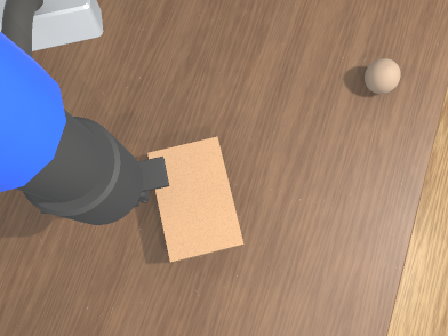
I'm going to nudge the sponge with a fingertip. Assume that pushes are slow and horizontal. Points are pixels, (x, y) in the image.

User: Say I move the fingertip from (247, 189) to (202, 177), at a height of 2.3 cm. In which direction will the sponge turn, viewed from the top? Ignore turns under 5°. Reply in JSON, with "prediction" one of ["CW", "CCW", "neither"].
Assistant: {"prediction": "CCW"}
